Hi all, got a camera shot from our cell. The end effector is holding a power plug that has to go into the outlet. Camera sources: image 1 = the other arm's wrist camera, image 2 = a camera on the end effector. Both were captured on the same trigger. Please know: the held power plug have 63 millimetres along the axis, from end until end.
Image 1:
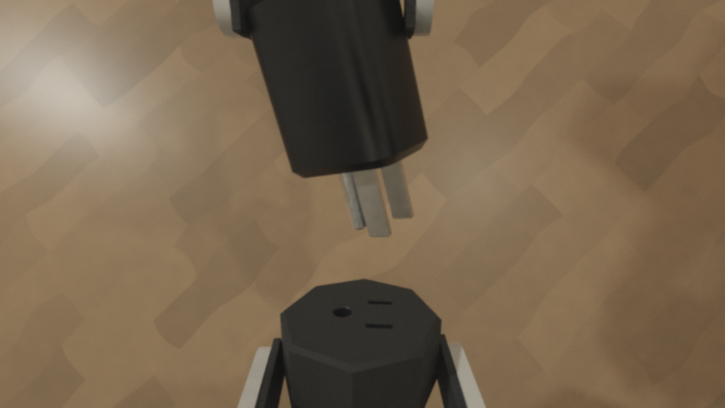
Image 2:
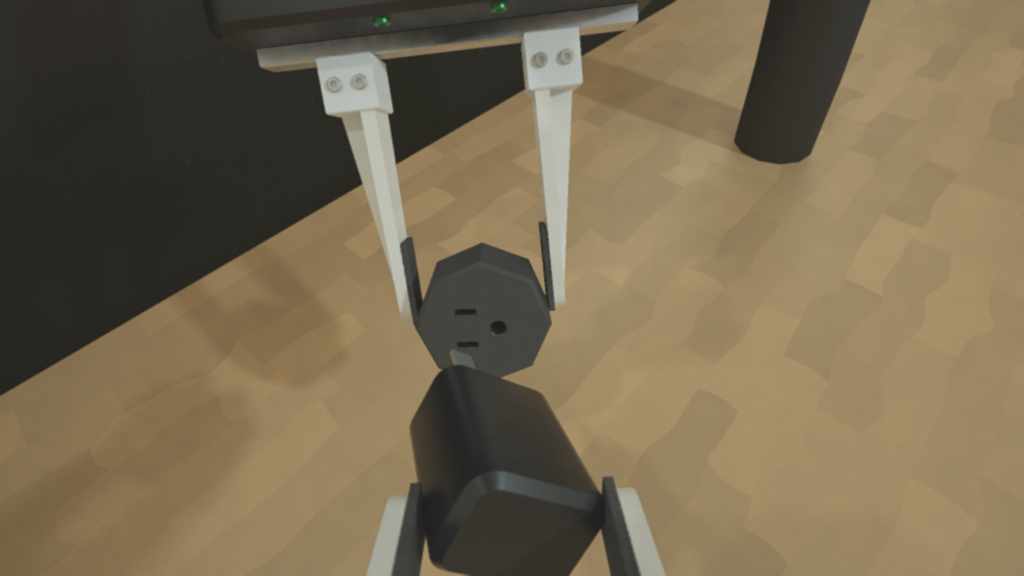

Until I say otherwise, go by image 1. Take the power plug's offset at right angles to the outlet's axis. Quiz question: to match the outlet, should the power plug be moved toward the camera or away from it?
Toward it
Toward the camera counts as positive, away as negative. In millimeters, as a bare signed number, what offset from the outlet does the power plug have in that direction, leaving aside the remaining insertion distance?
-2.3
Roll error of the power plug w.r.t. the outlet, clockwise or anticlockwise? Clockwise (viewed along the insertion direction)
clockwise
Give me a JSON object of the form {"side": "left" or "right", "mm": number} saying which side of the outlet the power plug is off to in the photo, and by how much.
{"side": "right", "mm": 4.2}
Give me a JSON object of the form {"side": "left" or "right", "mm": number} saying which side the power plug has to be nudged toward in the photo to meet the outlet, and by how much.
{"side": "left", "mm": 4.2}
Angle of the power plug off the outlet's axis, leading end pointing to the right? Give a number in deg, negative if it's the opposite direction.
14
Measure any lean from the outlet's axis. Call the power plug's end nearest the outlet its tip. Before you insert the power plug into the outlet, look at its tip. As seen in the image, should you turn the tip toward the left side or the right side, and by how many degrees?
The left side, 14 degrees
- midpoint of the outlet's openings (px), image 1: [362, 312]
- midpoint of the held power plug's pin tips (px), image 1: [377, 227]
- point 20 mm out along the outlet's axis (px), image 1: [362, 248]
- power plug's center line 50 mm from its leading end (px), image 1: [330, 42]
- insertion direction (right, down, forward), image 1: [0.00, 0.96, 0.26]
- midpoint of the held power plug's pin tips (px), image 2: [465, 376]
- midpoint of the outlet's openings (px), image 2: [481, 328]
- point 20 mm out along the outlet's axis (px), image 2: [479, 359]
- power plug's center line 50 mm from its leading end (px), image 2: [508, 494]
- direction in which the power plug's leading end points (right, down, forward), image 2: [-0.26, -0.38, 0.89]
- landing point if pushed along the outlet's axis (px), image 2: [469, 335]
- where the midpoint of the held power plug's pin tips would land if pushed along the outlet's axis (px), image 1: [376, 308]
